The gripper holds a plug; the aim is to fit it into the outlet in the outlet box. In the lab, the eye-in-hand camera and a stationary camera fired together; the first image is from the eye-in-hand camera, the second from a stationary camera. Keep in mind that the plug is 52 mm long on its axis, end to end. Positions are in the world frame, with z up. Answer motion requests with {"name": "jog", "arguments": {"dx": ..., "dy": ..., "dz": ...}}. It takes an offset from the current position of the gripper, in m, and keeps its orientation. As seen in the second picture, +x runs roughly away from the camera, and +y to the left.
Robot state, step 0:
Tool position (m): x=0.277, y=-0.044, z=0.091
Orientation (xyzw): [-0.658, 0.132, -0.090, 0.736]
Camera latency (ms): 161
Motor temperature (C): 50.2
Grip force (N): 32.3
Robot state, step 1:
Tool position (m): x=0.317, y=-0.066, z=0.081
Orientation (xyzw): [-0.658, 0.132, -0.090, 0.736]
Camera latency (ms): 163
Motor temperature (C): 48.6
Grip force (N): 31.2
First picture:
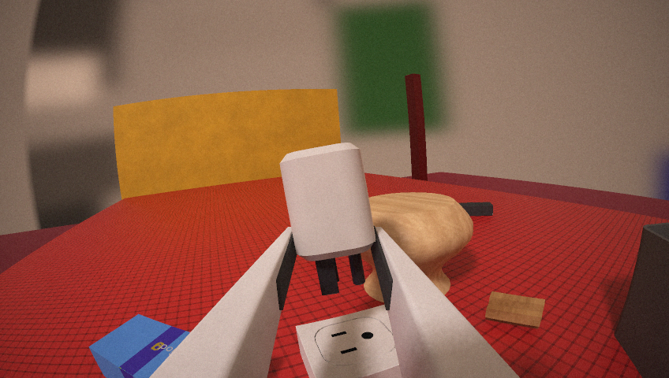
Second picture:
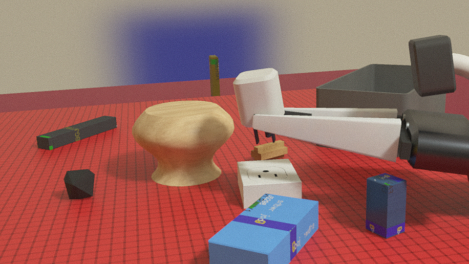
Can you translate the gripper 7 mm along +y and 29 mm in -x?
{"name": "jog", "arguments": {"dx": -0.029, "dy": 0.007, "dz": 0.000}}
